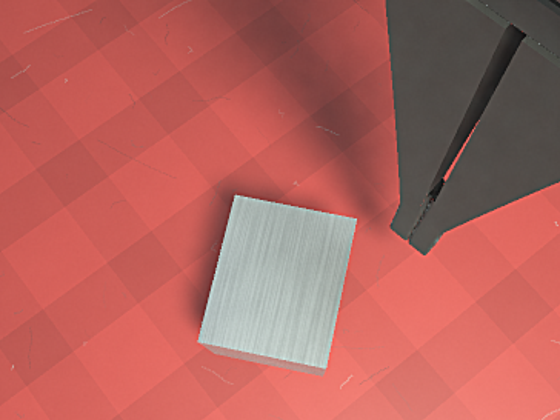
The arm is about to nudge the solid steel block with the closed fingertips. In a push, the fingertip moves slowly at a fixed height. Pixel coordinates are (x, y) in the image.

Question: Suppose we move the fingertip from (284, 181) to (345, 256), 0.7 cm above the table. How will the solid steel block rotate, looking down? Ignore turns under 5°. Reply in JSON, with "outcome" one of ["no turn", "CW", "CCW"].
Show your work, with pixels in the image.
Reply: In the image, it goes mostly down.
The center of mass is at (281, 290). Projected to the push's height, it's at (282, 296).
The push's line passes right of the center of mass.
Pushing down, right of the center of mass, turns it clockwise.
Answer: {"outcome": "CW"}
